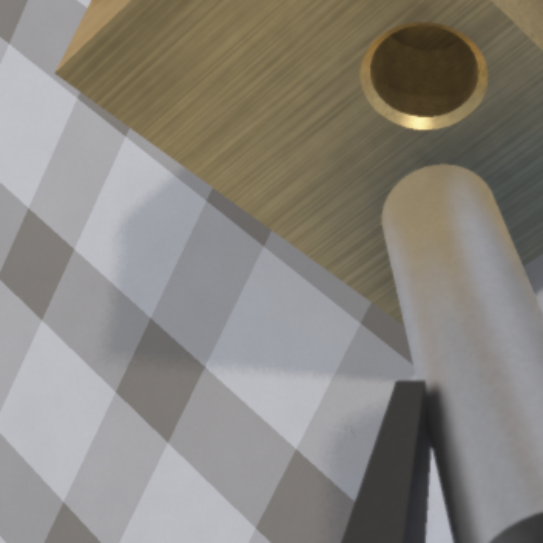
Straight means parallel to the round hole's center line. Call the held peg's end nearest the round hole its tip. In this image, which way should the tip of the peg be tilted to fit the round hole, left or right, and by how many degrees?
Right, 9 degrees
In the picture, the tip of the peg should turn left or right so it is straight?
right
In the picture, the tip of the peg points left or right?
left
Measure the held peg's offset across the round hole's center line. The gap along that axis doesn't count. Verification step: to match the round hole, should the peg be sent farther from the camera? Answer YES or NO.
NO
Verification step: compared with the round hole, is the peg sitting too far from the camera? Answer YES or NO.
YES
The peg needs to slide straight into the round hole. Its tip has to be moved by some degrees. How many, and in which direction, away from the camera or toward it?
12 degrees, toward the camera.
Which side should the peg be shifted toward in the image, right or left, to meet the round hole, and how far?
Left, 3 mm
